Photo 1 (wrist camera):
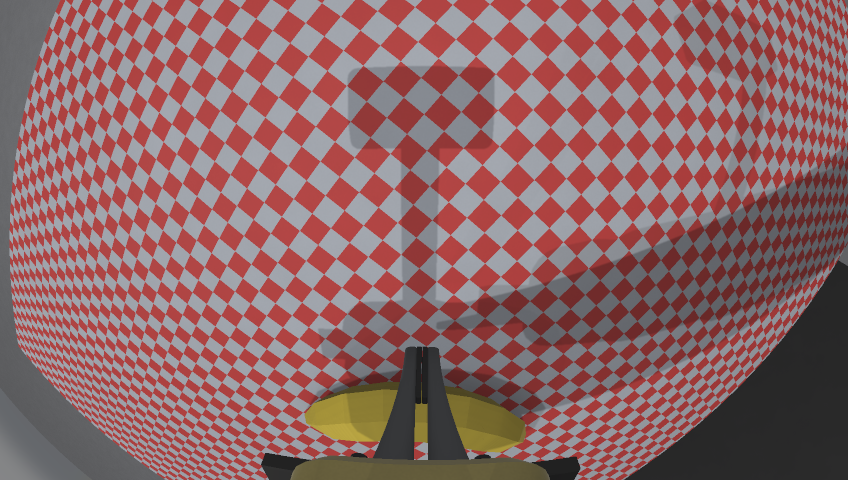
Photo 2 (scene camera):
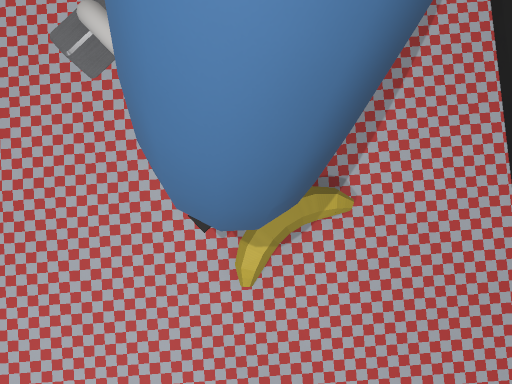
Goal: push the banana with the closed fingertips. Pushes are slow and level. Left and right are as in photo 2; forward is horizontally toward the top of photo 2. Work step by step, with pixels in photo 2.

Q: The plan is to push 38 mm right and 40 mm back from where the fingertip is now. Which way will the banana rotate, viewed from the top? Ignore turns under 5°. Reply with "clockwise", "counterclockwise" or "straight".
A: Center of mass: [284, 225]
Path: [246, 185] to [285, 226]
The line of the push goes through the center of mass.
That leaves almost no lever to turn it.
Answer: straight
